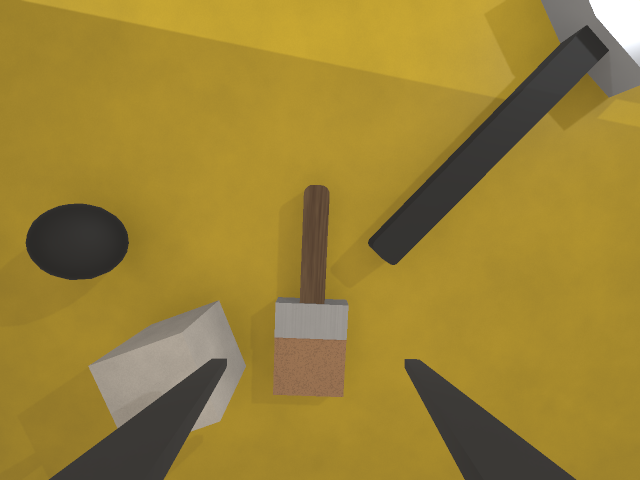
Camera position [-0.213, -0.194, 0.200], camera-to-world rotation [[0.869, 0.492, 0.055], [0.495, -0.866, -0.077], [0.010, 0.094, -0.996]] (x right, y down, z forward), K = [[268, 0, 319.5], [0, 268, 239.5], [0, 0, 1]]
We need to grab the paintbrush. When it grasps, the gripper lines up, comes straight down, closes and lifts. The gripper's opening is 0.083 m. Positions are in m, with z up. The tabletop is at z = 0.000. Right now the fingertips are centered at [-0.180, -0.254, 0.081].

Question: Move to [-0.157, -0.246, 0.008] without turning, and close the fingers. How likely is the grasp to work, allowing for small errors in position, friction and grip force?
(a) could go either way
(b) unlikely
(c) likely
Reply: b
